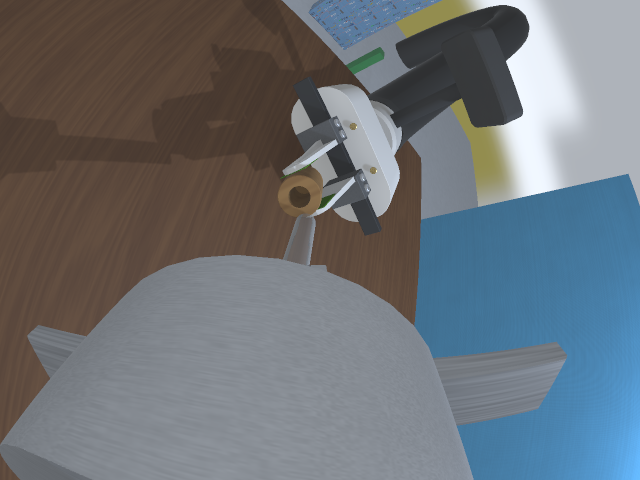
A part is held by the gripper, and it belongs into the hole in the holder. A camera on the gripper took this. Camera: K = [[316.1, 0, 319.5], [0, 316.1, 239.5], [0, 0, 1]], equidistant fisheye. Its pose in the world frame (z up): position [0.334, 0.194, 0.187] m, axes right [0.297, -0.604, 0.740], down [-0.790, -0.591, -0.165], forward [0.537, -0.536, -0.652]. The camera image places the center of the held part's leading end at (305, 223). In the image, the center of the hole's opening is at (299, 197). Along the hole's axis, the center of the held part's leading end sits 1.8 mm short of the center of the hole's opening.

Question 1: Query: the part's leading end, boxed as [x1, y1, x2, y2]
[295, 213, 315, 232]
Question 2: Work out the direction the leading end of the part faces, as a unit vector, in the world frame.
[0.80, -0.30, -0.52]
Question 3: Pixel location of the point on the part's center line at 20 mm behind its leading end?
(302, 237)
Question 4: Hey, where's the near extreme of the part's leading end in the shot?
(308, 213)
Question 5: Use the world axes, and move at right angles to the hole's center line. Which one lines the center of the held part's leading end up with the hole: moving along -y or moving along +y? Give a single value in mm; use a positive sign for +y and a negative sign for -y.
11.6
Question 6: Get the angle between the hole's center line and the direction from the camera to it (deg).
15.2
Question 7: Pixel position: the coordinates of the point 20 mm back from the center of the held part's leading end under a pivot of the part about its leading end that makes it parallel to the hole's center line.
(302, 237)
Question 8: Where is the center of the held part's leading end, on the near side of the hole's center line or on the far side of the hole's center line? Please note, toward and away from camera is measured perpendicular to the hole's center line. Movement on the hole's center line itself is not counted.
far side
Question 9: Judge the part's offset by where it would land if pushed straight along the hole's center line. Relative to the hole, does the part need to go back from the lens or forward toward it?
Forward toward the lens, 11.5 mm.
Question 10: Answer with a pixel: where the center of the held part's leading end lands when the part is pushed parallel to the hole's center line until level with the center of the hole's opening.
(305, 221)
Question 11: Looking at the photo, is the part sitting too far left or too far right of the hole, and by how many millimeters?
Too far right, 6.9 mm
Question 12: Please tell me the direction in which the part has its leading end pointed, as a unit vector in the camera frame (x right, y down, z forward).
[0.04, -0.37, 0.93]
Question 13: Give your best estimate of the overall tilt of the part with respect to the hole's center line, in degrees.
0.0
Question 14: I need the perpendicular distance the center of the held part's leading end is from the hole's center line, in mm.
13.4
